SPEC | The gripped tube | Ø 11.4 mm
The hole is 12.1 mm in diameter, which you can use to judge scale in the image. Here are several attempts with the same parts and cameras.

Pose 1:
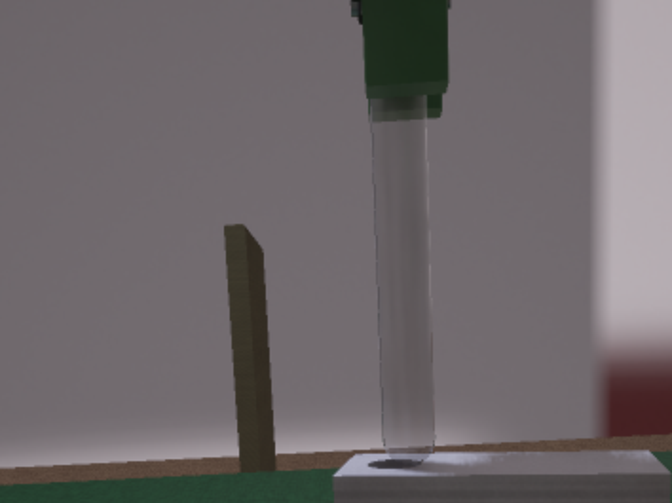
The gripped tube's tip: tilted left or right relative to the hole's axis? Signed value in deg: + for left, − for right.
0
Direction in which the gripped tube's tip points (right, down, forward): [0.05, 0.99, 0.15]

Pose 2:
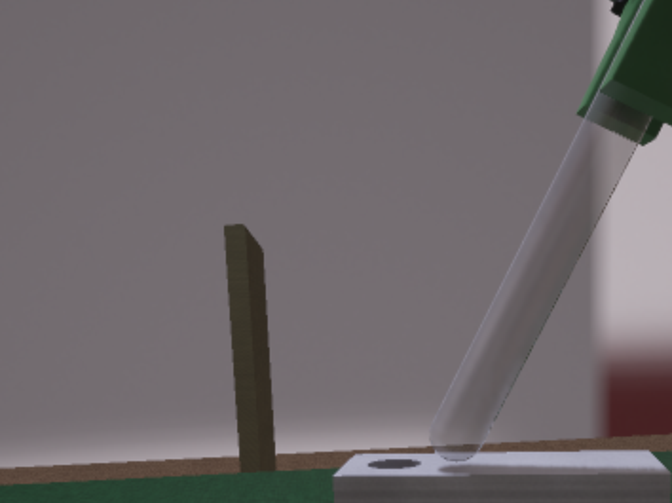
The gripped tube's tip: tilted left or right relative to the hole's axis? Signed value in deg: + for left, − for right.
28
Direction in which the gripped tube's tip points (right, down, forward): [-0.42, 0.88, 0.22]
